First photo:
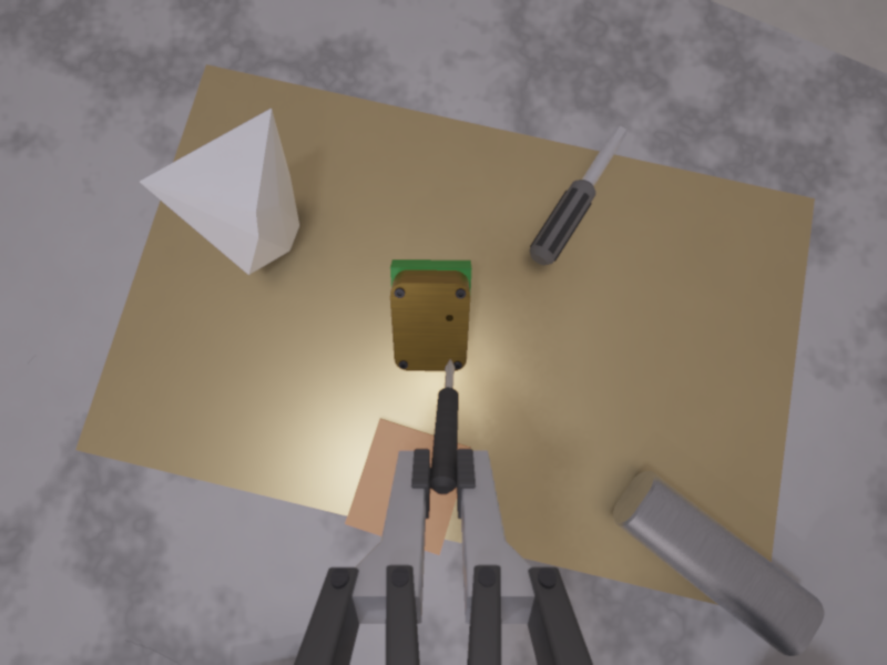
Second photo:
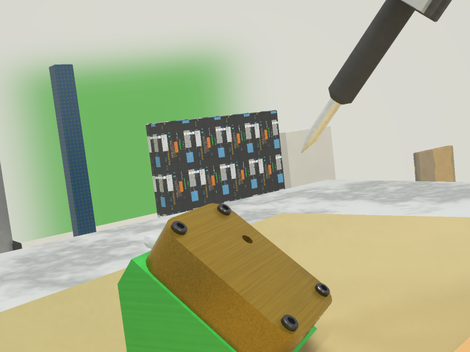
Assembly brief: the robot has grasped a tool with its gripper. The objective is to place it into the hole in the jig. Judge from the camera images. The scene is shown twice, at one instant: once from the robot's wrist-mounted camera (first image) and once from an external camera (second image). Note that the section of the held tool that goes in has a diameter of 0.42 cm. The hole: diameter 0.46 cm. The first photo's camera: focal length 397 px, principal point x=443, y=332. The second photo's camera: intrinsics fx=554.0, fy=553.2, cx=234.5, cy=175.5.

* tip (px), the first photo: x=450, y=359
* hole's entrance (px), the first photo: x=449, y=318
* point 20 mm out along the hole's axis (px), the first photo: x=450, y=337
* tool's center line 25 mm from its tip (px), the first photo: x=448, y=396
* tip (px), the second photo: x=301, y=152
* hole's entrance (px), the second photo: x=247, y=239
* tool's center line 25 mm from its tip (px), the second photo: x=341, y=92
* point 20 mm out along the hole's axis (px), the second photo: x=274, y=197
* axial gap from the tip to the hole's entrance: 39.6 mm
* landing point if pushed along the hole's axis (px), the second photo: x=245, y=238
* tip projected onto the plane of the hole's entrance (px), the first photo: x=449, y=316
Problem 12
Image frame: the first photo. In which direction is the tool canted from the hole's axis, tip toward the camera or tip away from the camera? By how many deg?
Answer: toward, 1°
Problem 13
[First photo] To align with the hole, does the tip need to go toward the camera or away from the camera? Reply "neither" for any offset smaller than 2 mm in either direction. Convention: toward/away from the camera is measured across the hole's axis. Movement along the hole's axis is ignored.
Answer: neither
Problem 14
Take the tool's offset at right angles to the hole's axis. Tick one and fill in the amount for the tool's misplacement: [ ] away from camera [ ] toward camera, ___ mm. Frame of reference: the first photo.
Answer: Toward camera, 0.7 mm
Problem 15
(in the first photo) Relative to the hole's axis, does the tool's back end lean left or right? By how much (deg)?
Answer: left, 3°
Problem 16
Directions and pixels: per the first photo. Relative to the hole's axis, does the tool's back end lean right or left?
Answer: left
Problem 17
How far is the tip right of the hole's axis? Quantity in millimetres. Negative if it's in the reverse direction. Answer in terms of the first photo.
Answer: 0.0
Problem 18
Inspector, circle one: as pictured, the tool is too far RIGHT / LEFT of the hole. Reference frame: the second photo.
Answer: Left
